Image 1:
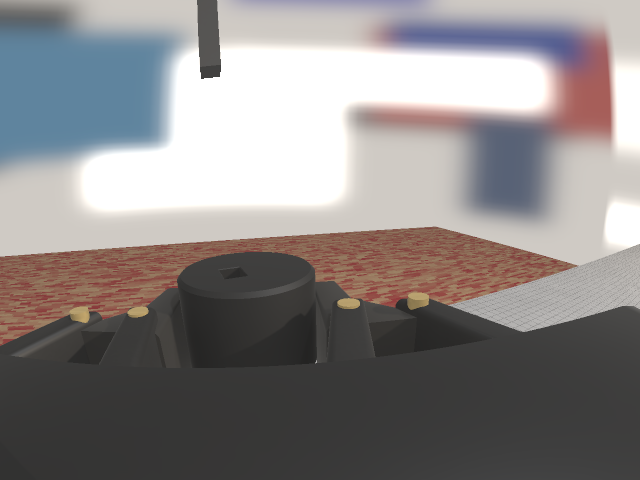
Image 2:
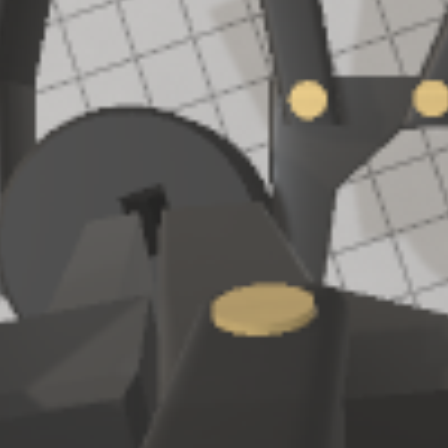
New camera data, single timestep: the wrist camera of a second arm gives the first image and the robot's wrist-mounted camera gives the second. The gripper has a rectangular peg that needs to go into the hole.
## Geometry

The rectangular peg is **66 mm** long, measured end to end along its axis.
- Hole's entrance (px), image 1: (232, 272)
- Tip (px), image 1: (210, 72)
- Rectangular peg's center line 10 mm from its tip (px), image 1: (208, 35)
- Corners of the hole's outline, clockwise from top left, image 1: (218, 269), (239, 266), (247, 275), (224, 279)
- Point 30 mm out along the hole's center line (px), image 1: (225, 141)
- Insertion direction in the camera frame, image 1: [0.01, 0.97, 0.23]
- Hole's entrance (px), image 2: (151, 222)
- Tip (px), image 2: (121, 255)
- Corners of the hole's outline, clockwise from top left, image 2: (120, 199), (161, 184), (182, 245), (142, 259)
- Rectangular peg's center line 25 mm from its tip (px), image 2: (105, 314)
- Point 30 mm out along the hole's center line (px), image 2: (111, 227)
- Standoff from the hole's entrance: 46.6 mm
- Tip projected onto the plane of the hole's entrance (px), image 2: (181, 240)
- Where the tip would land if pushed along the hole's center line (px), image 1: (218, 270)

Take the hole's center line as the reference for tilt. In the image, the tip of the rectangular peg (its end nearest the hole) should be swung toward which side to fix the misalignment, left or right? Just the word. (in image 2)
right

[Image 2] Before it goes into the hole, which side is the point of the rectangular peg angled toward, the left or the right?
It's angled toward the left.

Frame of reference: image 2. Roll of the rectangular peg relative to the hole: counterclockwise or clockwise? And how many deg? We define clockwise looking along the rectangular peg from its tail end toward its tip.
Clockwise, 9°

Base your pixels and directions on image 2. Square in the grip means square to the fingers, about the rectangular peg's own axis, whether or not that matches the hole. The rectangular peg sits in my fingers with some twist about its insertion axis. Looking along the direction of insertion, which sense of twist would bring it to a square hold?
Clockwise

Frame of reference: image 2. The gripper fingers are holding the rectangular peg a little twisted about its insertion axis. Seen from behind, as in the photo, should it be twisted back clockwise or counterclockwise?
Clockwise

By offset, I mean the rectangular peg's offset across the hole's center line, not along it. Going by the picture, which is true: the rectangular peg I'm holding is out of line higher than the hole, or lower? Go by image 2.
lower

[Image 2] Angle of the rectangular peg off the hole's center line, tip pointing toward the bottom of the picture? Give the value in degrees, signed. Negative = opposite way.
-8

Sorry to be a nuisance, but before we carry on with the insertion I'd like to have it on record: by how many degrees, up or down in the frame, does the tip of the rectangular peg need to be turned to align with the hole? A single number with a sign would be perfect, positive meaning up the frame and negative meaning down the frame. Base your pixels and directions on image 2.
-8°

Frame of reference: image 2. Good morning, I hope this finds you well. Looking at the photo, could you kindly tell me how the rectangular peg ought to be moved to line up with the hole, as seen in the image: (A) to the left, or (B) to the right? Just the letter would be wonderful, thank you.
A

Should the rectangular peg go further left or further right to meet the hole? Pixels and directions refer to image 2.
left

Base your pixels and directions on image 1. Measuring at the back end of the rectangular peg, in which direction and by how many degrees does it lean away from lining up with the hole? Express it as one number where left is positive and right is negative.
+5°

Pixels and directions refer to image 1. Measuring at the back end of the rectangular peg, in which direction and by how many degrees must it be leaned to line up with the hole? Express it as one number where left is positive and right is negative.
-5°
